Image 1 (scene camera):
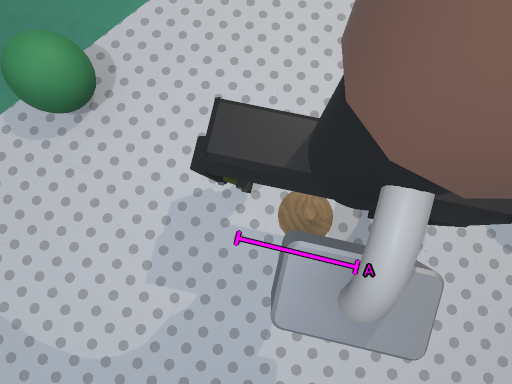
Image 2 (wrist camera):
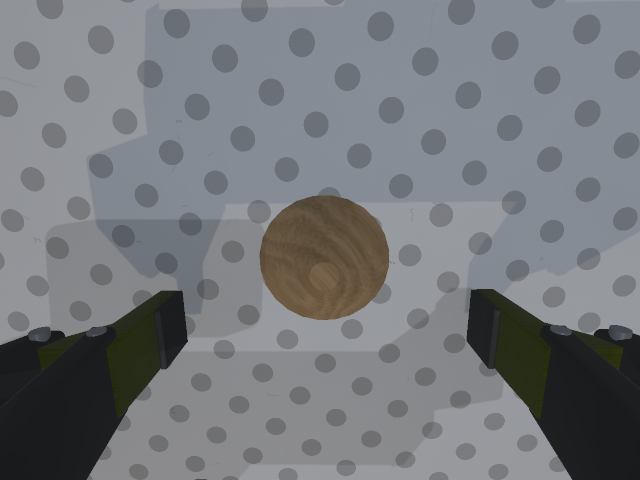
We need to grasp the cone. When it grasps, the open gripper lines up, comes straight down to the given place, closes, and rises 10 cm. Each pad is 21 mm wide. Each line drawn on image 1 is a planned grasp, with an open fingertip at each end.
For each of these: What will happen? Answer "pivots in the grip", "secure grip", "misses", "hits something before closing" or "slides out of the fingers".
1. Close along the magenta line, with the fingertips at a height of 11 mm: misses
